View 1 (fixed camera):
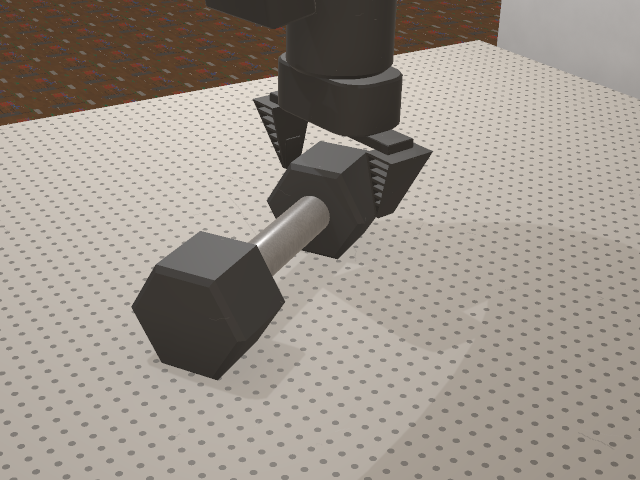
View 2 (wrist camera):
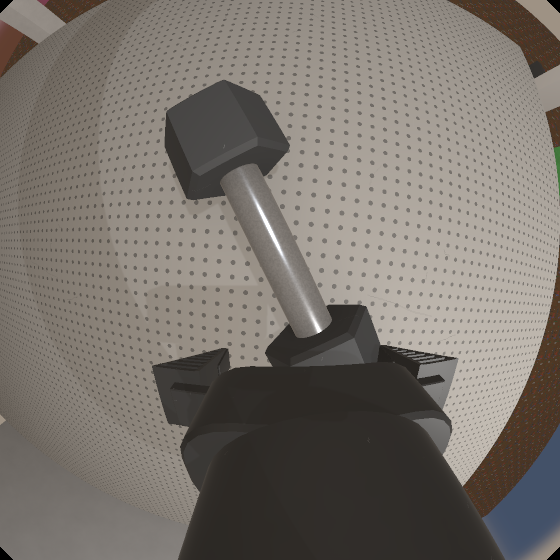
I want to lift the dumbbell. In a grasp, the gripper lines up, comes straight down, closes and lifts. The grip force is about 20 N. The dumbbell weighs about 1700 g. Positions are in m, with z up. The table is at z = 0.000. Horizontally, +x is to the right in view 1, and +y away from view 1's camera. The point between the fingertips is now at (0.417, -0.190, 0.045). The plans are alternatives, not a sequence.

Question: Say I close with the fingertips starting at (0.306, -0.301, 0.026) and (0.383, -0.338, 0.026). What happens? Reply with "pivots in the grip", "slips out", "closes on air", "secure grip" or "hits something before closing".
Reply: pivots in the grip

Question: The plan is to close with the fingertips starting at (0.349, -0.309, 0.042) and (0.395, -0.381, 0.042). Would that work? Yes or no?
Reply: No

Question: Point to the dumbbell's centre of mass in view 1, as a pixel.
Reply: (275, 246)
